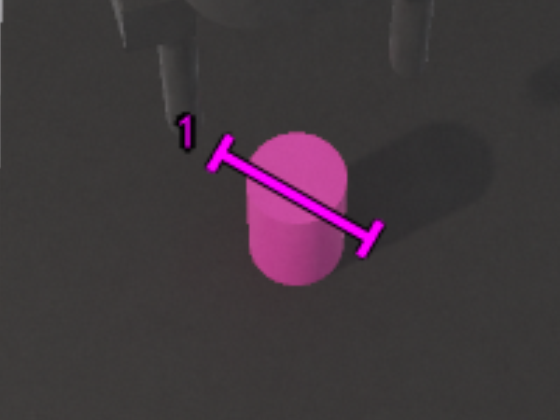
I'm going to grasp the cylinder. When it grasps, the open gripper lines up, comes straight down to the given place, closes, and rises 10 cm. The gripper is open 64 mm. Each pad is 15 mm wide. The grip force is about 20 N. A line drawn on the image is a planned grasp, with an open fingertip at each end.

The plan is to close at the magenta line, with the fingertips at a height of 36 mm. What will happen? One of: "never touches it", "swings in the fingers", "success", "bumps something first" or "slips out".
success
